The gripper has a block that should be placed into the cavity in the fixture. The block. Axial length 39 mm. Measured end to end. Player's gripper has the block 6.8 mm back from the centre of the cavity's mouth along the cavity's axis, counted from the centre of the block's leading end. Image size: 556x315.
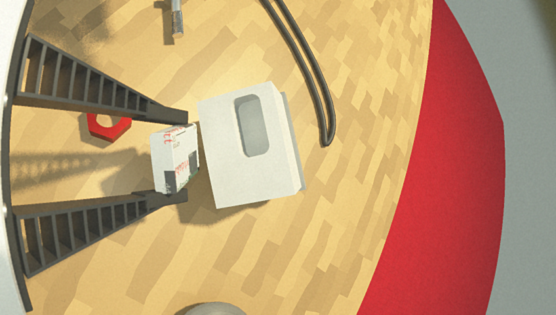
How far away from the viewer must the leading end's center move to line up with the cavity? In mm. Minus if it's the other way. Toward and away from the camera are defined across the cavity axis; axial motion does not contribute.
-35.5
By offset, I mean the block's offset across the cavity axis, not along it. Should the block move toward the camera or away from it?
toward
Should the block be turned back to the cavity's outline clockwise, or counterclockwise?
counterclockwise
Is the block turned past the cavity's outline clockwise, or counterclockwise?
clockwise
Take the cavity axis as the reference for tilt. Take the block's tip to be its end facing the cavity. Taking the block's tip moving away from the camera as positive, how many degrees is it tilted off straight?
11.0°
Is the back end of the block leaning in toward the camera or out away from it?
toward
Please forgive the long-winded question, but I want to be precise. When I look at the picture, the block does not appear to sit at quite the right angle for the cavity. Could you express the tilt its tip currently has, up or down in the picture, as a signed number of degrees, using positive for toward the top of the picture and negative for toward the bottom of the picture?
+12.4°
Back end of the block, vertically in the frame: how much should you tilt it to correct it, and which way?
12.4°, up
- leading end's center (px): (188, 147)
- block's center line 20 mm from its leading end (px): (176, 155)
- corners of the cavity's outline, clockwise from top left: (229, 99), (258, 91), (271, 152), (240, 159)
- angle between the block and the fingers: 25.5°
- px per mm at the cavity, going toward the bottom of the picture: 1.6
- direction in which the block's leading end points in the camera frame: [0.02, -0.25, 0.97]
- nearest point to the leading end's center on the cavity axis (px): (246, 124)
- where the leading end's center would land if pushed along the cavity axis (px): (193, 148)
